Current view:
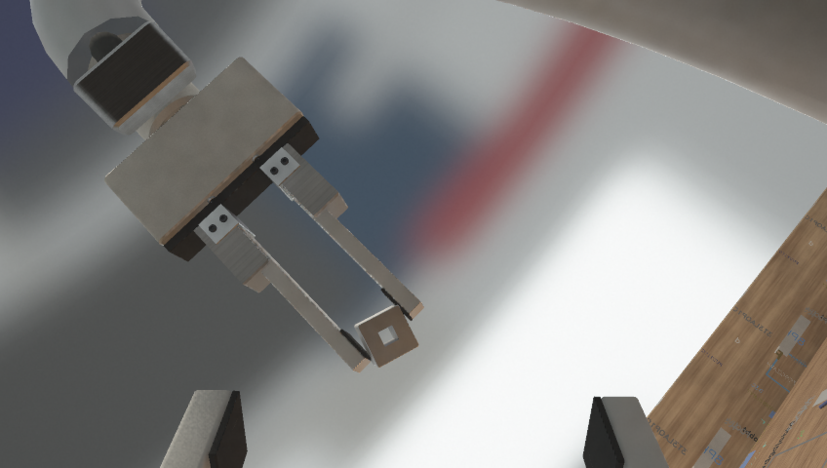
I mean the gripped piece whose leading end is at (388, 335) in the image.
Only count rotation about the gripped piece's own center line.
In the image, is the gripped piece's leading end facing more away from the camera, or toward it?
Toward
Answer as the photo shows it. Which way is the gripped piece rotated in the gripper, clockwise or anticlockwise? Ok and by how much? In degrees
Clockwise, 18°
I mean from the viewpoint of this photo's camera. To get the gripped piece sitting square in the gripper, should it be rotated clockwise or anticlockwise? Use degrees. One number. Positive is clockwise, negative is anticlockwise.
-18
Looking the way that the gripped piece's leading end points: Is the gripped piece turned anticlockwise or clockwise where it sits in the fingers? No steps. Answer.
Anticlockwise
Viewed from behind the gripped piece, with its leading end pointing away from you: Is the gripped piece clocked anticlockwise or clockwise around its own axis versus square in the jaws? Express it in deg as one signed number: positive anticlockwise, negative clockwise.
18
